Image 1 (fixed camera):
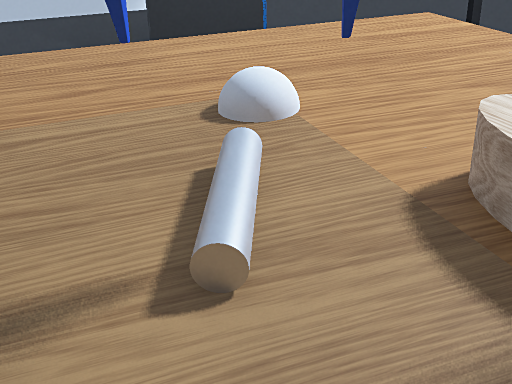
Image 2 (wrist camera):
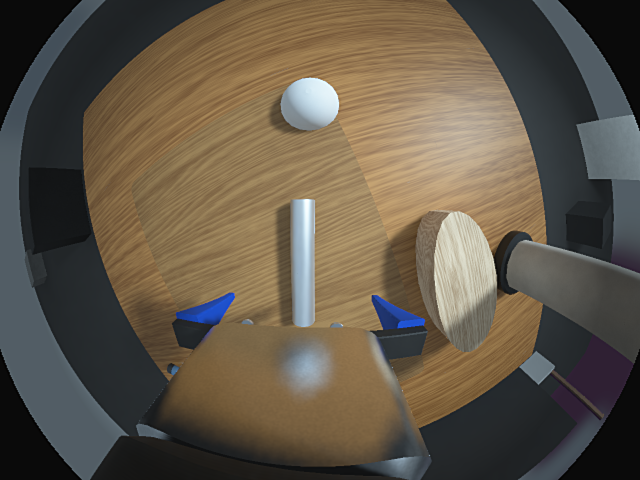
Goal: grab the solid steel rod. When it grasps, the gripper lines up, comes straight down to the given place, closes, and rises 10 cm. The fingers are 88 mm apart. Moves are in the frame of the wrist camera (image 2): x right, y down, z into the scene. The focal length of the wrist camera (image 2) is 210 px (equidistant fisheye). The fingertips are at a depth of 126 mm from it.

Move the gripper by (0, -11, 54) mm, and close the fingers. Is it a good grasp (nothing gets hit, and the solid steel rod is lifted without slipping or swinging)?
No

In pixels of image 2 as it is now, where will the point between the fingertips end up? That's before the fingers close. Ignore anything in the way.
(306, 269)
